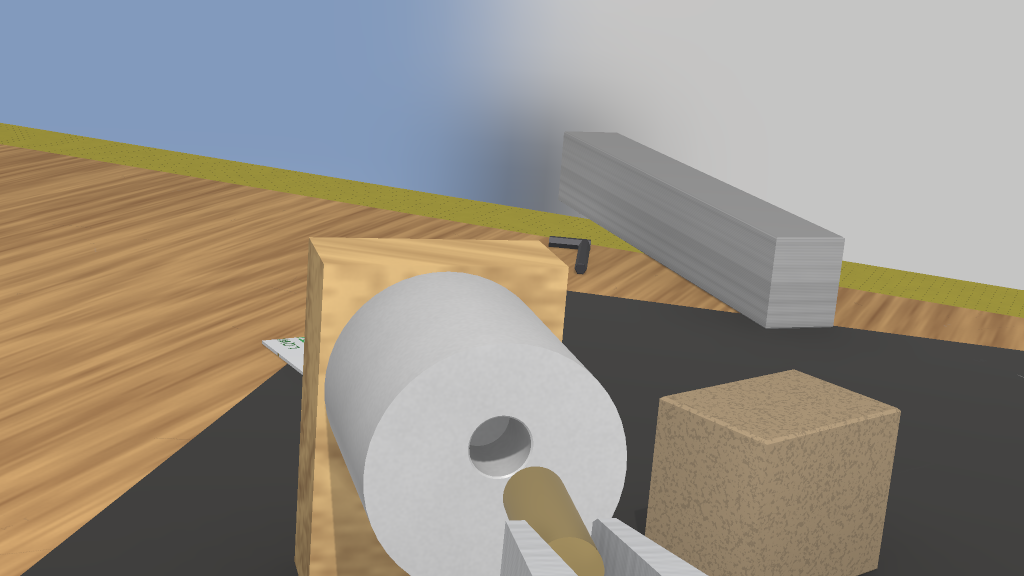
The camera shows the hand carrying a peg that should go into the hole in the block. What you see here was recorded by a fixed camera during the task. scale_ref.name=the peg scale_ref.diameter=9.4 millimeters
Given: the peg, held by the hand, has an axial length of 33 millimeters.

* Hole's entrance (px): [500, 447]
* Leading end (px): [534, 497]
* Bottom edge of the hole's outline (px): [500, 477]
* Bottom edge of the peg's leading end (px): [534, 527]
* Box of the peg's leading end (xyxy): [502, 466, 566, 527]
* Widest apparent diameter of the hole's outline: 64 px
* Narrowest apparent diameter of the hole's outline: 57 px
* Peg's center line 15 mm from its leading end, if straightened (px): [563, 540]
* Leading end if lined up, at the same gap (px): [534, 497]
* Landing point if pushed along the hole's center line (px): [500, 447]
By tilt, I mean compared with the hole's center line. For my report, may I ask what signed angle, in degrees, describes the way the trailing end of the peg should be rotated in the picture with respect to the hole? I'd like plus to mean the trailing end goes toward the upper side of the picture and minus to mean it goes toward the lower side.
-7°
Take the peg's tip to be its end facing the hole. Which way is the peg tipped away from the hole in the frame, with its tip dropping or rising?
dropping
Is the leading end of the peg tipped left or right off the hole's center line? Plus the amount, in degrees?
8° right
